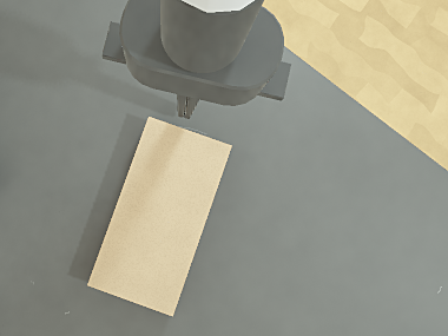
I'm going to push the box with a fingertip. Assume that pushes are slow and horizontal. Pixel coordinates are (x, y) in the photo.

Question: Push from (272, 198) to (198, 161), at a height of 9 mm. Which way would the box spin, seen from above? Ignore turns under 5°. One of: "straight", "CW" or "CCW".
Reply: CCW
